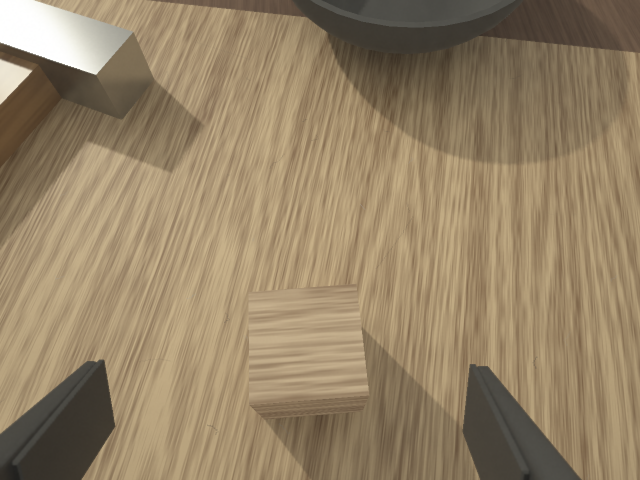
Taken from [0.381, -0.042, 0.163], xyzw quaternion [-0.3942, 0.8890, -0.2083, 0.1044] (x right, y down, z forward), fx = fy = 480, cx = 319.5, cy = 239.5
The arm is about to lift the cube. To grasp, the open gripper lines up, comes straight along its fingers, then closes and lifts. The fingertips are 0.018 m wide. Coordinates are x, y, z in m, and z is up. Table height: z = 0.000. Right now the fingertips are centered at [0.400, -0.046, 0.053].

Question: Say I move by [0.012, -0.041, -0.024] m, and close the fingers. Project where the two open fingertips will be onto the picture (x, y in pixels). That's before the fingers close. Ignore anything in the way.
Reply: [241, 279] and [503, 281]

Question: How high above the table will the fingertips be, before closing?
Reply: 0.029 m

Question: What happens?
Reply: It's held firmly, and lifts cleanly.
